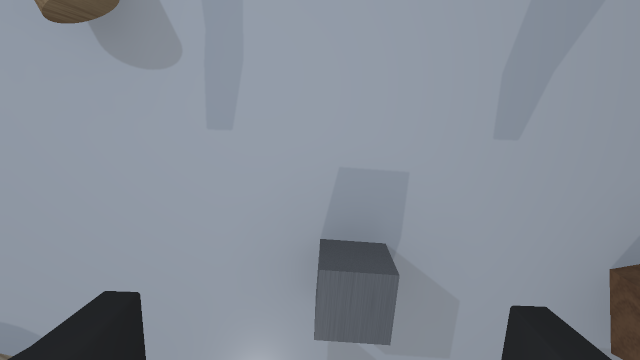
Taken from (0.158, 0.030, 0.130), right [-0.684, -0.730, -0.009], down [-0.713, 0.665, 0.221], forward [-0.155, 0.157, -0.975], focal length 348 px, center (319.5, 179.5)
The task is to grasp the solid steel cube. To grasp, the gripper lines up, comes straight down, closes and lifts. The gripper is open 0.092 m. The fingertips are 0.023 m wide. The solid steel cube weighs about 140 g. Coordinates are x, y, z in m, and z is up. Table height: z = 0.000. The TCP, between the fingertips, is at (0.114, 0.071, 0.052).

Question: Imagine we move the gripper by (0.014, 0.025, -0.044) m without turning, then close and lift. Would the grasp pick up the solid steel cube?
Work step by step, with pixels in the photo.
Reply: Open fingertips: (131, 274) and (370, 282)
Their height above the table: 0.008 m
Way in: a finger hits the solid steel cube at (376, 340).
Answer: No

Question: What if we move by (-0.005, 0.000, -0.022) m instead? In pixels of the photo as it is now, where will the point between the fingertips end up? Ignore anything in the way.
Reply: (334, 304)

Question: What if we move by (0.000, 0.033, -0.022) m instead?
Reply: (250, 354)

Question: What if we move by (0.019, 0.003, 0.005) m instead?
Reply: (258, 311)
